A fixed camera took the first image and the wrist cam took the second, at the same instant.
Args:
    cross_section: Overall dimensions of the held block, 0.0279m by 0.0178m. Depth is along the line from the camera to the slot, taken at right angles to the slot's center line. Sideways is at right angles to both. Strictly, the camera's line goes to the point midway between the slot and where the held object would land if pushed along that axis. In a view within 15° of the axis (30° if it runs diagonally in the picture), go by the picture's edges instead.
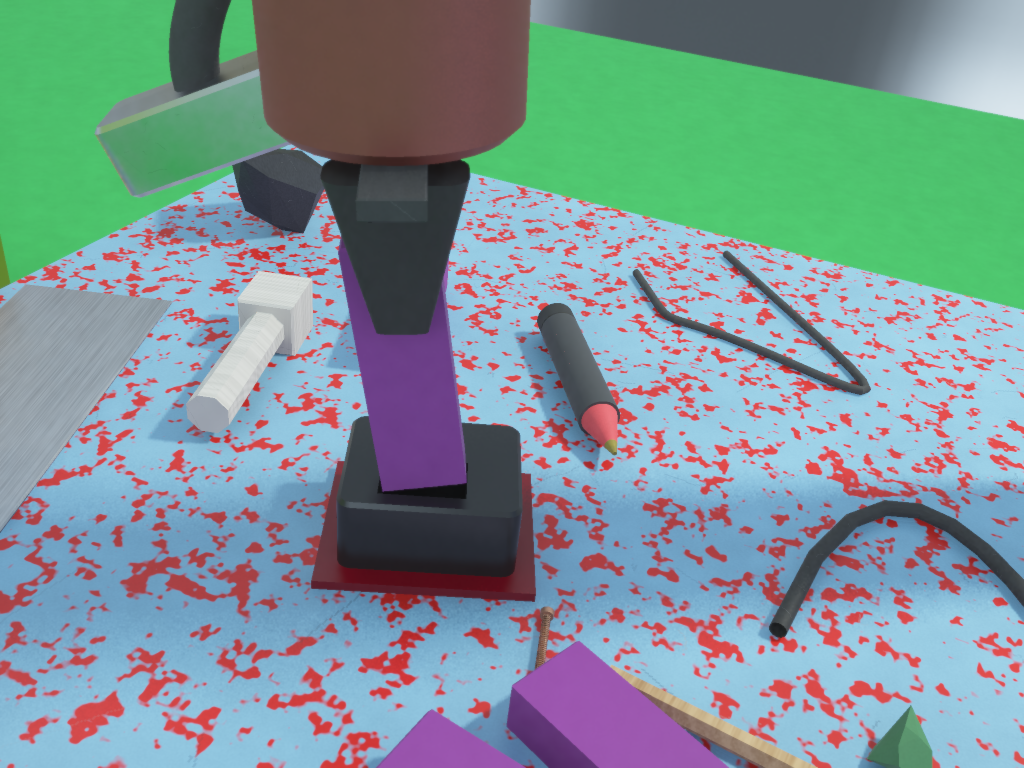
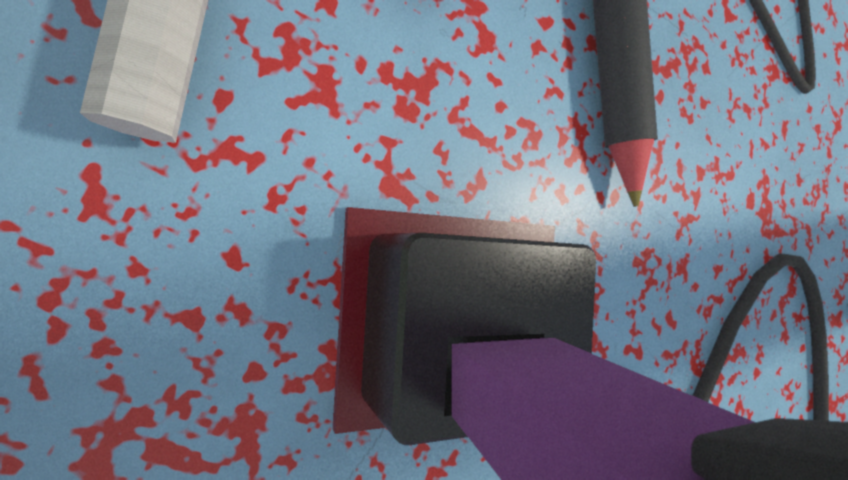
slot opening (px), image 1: x=423, y=477
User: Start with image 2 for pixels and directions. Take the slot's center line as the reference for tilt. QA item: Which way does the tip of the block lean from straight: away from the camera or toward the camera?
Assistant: The tip leans 8.2° away from the camera.
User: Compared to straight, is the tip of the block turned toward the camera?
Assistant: No
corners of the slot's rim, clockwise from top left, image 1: x=382, y=457, x=468, y=463, x=466, y=499, x=377, y=493
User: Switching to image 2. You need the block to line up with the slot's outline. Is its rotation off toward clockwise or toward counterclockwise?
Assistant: It's off toward counterclockwise.
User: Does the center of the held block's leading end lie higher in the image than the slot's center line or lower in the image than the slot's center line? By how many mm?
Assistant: 0 mm
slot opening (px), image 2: x=497, y=372
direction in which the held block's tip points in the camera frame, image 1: [0.07, 0.83, 0.56]
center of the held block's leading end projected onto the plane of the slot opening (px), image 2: x=498, y=372
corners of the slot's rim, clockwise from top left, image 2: x=448, y=336, x=544, y=333, x=541, y=405, x=443, y=416
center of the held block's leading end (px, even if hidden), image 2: x=503, y=374
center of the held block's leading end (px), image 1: x=425, y=472
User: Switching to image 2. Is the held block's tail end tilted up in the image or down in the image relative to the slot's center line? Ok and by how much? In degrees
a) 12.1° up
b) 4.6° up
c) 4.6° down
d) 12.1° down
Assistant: c
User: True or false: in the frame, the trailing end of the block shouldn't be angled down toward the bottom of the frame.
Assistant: True
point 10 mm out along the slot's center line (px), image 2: x=520, y=384
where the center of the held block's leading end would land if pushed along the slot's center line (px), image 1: x=424, y=477
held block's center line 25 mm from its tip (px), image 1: x=415, y=412
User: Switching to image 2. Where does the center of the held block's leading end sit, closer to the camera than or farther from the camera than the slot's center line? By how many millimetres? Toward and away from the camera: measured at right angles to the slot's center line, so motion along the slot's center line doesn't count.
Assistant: 0 mm
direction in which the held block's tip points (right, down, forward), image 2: [-0.25, 0.00, 0.97]
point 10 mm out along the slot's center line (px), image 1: x=425, y=454
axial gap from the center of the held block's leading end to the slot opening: 2 mm
